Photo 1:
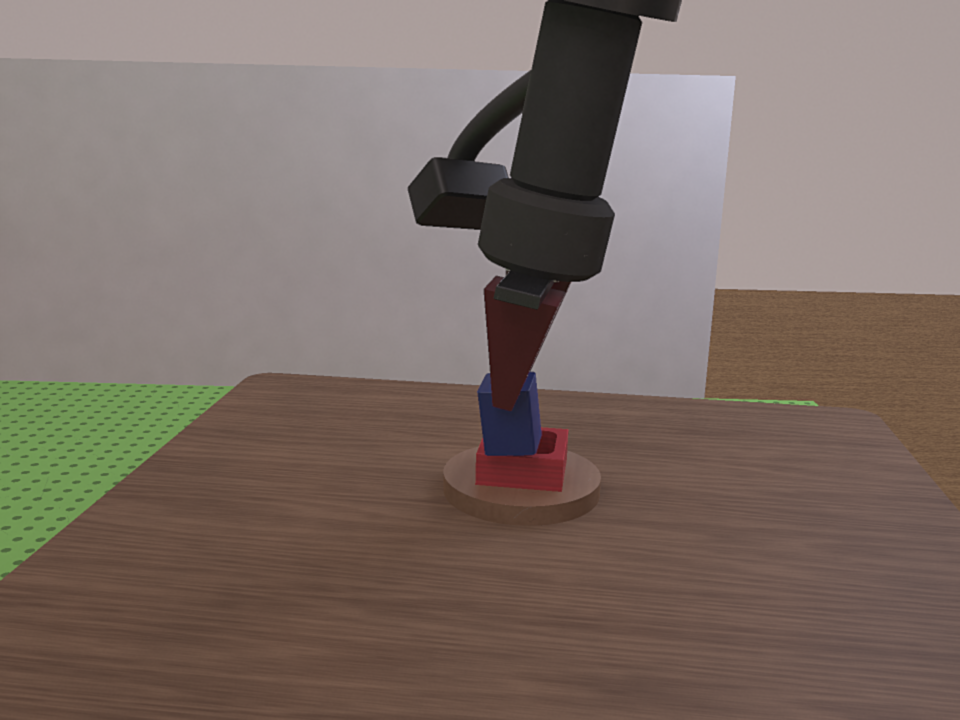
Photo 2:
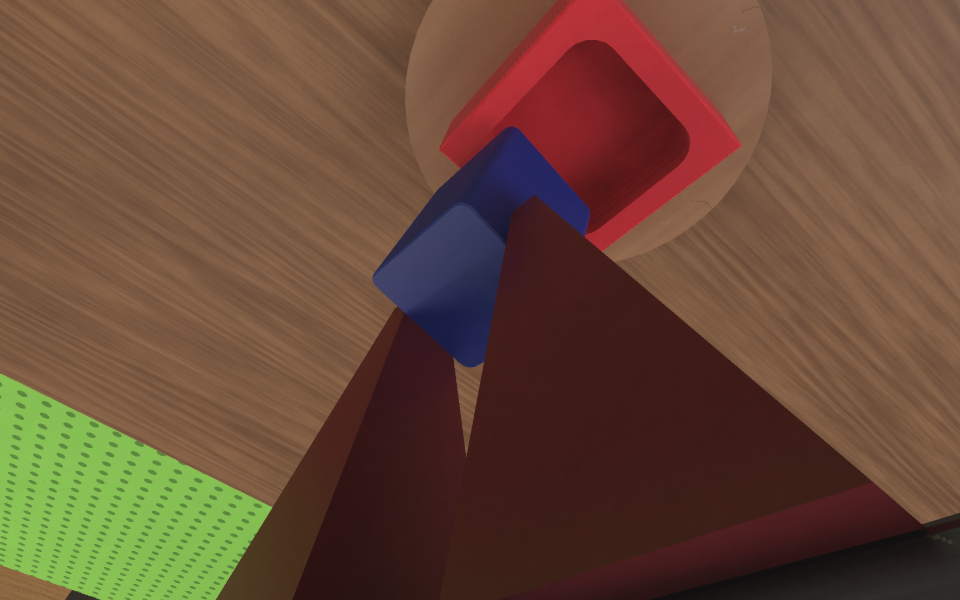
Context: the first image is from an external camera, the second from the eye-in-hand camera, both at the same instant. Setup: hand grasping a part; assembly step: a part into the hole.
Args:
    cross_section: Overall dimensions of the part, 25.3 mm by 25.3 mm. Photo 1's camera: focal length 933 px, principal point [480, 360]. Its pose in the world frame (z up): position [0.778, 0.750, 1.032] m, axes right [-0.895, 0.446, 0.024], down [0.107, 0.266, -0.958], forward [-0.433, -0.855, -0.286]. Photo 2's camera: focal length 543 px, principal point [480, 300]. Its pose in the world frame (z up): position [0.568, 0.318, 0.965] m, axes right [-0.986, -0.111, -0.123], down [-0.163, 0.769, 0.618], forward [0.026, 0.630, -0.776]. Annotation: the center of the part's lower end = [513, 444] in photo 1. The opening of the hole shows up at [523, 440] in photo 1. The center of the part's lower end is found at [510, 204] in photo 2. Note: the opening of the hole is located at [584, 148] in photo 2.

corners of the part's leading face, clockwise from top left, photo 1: [493, 433], [542, 432], [535, 455], [483, 456]
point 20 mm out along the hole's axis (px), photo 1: [525, 403]
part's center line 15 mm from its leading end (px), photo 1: [510, 416]
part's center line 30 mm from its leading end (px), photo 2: [471, 283]
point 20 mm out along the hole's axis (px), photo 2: [587, 194]
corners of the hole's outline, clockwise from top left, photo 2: [591, 24], [702, 146], [579, 244], [473, 149]
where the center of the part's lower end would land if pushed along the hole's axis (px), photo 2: [512, 194]
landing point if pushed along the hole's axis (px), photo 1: [513, 453]
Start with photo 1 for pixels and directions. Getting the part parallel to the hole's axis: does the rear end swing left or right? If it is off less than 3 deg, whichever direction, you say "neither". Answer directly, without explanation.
right
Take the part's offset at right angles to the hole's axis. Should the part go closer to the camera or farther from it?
Farther
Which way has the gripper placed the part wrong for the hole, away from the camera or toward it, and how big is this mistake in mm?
Toward the camera, 18 mm.
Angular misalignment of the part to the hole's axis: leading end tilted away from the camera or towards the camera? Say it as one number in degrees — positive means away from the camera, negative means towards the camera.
4.1
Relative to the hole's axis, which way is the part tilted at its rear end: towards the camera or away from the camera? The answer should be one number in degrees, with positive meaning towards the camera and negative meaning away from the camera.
4.1
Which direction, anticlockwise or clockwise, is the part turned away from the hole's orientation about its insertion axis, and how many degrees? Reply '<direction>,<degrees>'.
clockwise,2.9
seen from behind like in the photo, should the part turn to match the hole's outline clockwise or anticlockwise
anticlockwise
